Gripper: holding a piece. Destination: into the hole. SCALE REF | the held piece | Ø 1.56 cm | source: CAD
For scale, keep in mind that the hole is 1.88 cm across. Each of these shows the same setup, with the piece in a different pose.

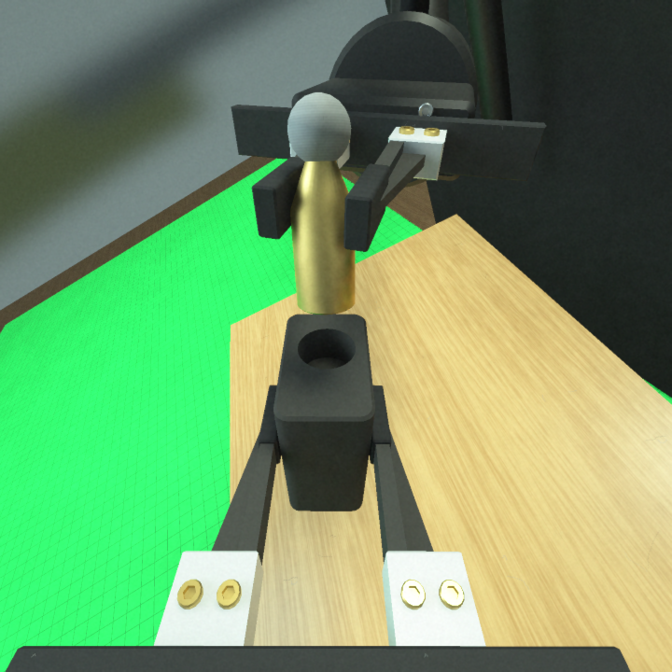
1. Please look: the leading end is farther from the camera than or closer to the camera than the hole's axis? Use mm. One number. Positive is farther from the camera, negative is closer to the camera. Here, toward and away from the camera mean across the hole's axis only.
-5.1
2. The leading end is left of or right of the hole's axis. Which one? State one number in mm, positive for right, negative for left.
0.0

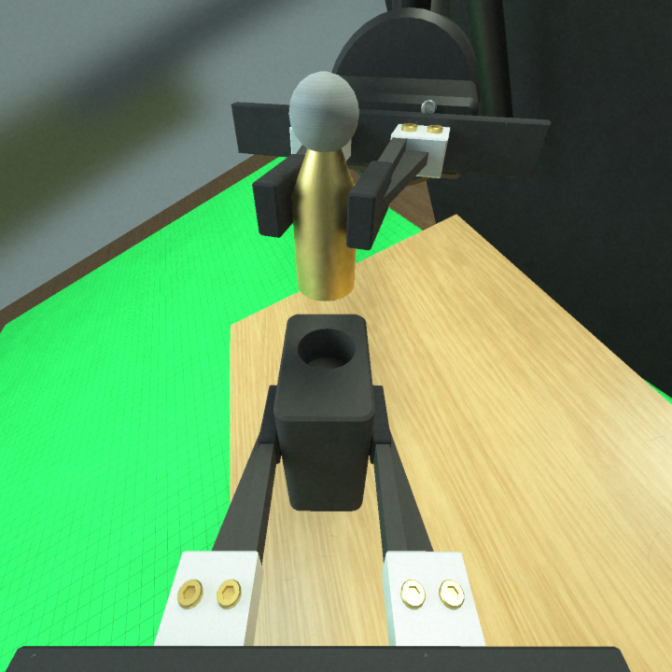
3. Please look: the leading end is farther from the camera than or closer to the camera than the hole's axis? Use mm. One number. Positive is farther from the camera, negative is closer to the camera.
0.0
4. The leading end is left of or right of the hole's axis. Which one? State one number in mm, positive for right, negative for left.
0.0

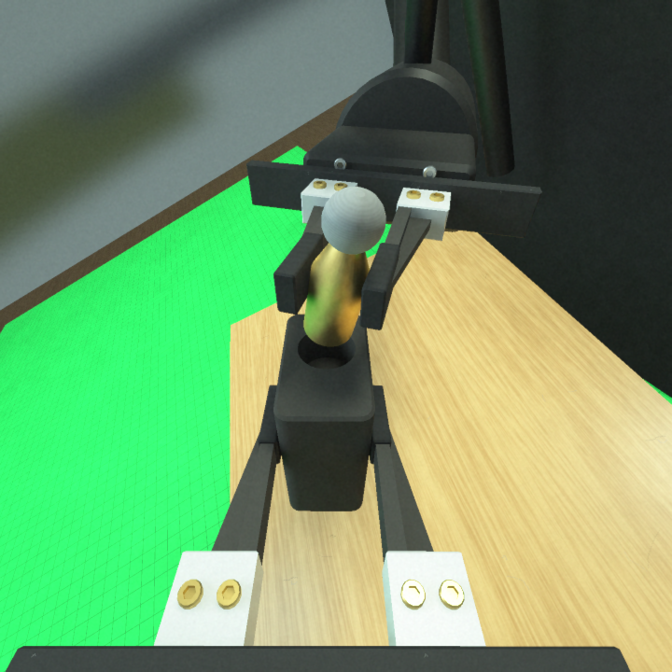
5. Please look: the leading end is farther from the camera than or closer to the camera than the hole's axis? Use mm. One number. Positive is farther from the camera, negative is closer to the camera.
+2.2
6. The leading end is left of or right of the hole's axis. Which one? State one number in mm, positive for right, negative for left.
+0.6

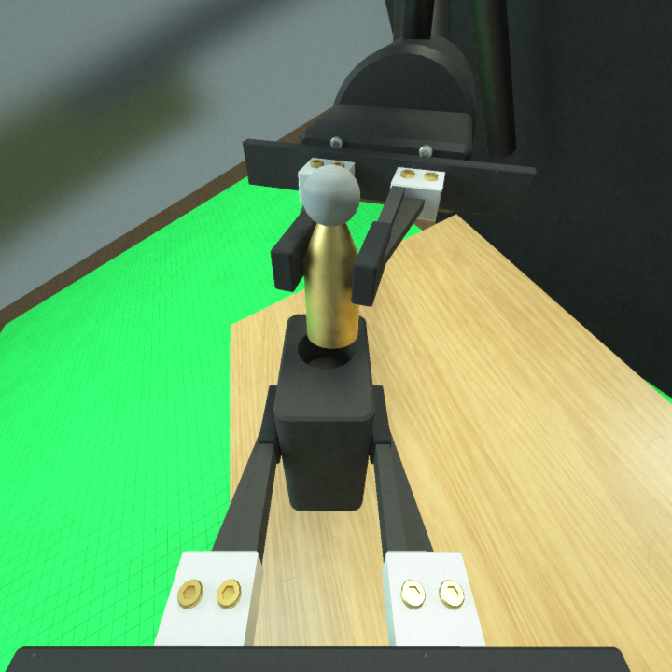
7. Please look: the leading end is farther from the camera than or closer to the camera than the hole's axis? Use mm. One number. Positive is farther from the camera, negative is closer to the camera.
-0.5
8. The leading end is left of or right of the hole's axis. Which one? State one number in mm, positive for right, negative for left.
+1.9

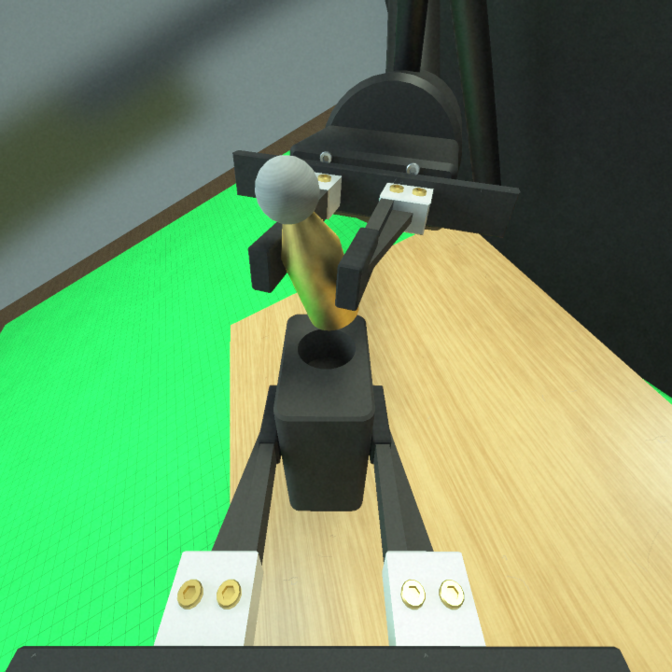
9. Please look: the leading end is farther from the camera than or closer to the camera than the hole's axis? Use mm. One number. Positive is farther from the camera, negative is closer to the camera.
+3.4
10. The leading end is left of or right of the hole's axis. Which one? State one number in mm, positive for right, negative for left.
+2.4
